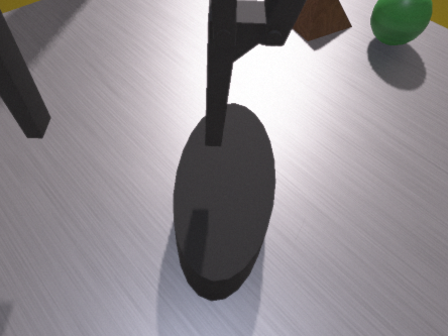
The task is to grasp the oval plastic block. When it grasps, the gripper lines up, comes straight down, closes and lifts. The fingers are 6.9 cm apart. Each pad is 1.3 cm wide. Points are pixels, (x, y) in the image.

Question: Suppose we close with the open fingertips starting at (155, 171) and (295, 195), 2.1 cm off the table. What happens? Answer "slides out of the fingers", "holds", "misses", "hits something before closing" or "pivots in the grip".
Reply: holds
